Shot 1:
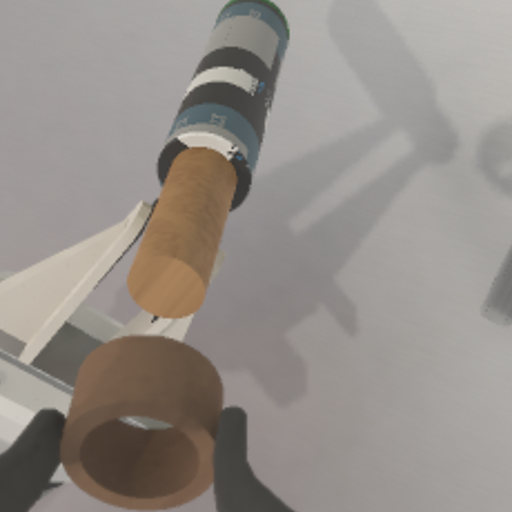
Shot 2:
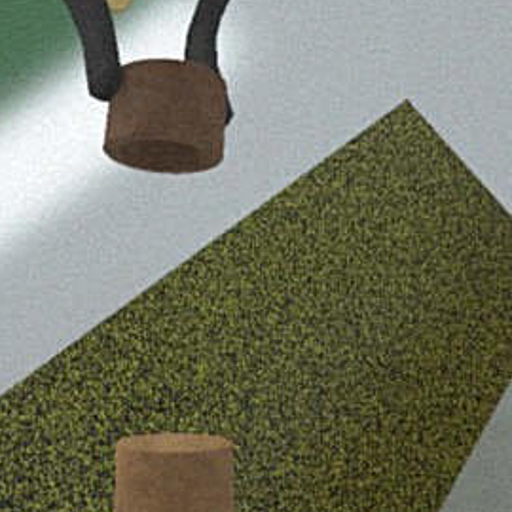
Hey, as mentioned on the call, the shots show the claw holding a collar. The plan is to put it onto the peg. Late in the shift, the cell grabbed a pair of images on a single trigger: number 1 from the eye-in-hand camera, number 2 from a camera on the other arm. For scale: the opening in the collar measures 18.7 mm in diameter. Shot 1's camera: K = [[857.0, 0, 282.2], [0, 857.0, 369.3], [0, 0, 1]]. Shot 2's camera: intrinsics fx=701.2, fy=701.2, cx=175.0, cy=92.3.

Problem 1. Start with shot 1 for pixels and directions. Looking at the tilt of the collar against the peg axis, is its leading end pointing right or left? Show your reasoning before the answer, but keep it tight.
Leading end at [150, 390]
10 mm back along its center line: [144, 431]
If it were straight, that would be at [137, 433]
The difference has a component of 6.3 px right
At about 6.24 px/mm, that's 6.3 / 6.24 = 1.0 mm
Its back end leans asin(1.0 / 10) = 6° that way, so its leading end points left
So: left
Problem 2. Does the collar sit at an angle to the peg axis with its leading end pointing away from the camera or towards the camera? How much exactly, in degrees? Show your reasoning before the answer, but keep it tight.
If it were straight, the collar would be seen about 47° from end-on
It's seen about 43° from end-on
Its back end leans 47 - 43 = 4° towards the camera, so its leading end points away from the camera
So: away, 4°
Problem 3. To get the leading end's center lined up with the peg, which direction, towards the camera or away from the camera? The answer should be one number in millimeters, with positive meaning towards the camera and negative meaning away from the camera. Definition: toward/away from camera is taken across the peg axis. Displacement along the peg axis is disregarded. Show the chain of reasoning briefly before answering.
Shot 1: leading end at [150, 390], peg at [166, 288]
Shot 2: leading end at [162, 155], peg at [174, 442]
Let g be the gap along the axis, d the offset away from shot 1's camera, and s the offset to the right in shot 1
s ≈ 3.3 mm
In shot 1 it looks 17.2 mm out along the axis: 0.65 g + 0.76 d - 0.01 s = 17.2
In shot 2 it looks 52.4 mm out along the axis: 0.99 g - 0.14 d + 0.04 s = 52.4
Solving: g = 50.0 mm, d = -20.1 mm
So: -20.1
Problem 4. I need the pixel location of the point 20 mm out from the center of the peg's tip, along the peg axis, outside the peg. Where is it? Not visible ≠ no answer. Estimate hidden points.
[146, 346]
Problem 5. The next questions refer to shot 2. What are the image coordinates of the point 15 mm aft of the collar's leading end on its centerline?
[168, 88]
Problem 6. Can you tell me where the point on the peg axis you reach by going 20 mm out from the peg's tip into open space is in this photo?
[174, 307]
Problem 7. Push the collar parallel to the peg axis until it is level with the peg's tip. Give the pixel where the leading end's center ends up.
[161, 424]
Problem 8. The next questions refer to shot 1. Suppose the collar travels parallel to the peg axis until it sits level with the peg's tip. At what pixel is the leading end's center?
[202, 225]
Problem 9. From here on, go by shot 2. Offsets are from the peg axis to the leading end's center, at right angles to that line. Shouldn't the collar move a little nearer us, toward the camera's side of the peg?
Yes
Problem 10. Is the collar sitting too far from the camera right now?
Yes
